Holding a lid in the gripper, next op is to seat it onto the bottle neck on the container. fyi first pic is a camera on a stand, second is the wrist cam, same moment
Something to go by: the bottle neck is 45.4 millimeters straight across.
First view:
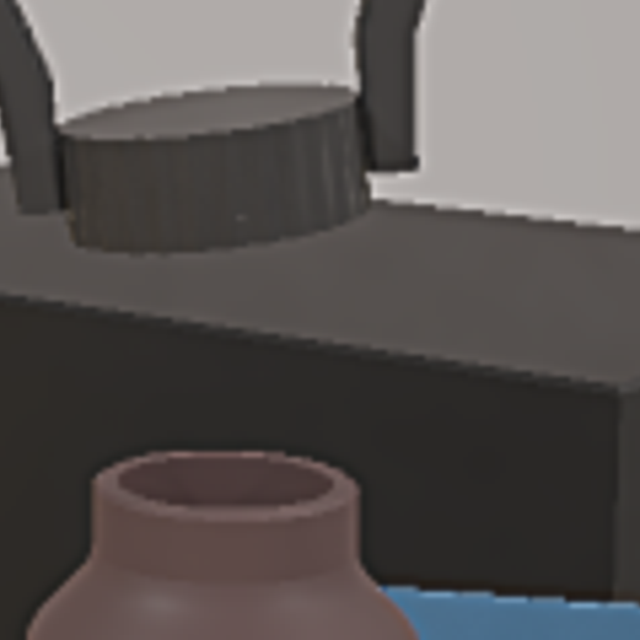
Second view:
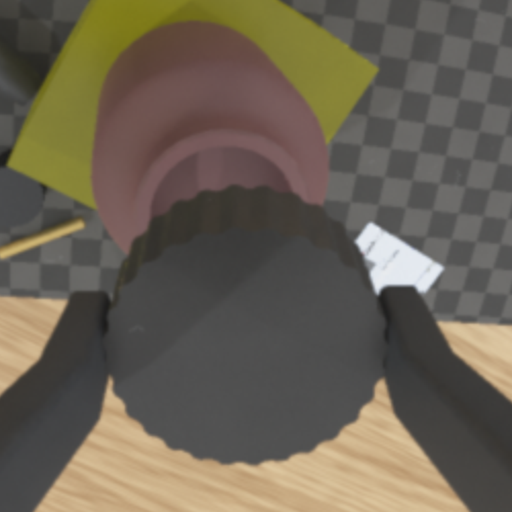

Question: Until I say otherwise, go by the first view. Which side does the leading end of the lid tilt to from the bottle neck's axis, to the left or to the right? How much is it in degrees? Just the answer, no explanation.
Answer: Right, 7°
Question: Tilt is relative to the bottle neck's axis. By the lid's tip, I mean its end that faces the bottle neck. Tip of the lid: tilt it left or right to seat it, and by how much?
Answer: Left by 7°
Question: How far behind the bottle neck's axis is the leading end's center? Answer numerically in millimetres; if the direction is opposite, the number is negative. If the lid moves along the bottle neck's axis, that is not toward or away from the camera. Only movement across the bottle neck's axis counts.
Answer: +0.3
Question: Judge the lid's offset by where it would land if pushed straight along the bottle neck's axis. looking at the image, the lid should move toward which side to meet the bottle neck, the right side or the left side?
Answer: the right side
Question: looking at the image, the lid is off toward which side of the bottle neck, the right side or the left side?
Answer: the left side
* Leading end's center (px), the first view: [220, 221]
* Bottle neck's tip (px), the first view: [225, 481]
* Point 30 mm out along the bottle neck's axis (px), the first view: [227, 310]
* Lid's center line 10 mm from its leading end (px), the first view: [214, 163]
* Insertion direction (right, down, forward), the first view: [0.00, 0.99, 0.17]
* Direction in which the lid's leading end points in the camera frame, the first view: [0.13, 0.98, 0.16]
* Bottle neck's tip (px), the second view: [223, 216]
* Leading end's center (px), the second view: [244, 304]
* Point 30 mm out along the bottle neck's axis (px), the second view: [240, 270]
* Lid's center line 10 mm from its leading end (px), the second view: [244, 331]
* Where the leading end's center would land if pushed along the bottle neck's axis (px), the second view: [218, 215]
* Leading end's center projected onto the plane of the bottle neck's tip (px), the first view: [217, 480]
